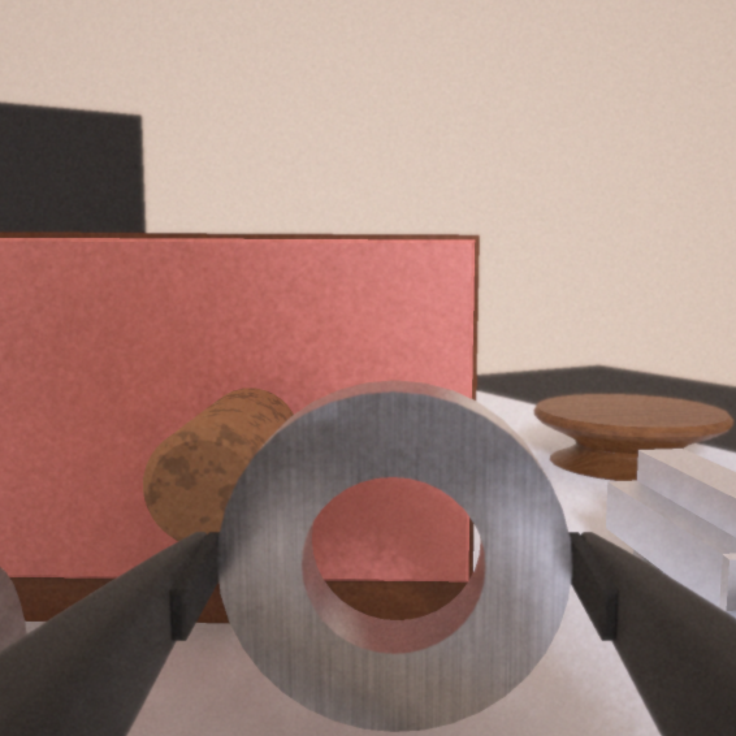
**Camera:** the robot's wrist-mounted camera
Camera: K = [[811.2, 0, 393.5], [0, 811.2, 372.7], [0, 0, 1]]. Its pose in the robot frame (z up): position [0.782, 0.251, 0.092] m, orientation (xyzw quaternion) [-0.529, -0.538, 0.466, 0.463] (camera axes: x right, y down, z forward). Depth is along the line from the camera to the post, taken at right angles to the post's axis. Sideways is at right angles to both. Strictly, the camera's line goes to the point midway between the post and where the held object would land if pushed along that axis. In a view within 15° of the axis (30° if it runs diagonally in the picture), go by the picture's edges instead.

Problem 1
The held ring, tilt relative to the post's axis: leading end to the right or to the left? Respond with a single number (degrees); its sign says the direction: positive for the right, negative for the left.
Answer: 1

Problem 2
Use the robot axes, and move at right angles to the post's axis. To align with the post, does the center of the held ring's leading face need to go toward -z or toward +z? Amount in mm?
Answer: +z, 8.3 mm

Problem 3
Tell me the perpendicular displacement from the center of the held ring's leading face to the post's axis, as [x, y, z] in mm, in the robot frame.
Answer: [0.0, -35.3, 8.3]

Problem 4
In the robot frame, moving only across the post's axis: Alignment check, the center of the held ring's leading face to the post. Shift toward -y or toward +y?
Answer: -y

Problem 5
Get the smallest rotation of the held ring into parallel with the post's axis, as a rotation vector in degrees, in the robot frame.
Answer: [0, 0, 1]

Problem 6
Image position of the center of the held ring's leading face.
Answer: (395, 540)

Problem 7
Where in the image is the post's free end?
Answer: (202, 491)

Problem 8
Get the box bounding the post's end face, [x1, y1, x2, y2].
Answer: [150, 440, 254, 541]

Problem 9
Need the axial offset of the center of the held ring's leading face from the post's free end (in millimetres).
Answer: 1.9 mm

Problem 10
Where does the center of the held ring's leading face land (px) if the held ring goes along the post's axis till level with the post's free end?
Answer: (395, 536)

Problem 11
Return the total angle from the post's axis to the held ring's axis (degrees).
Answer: 1°
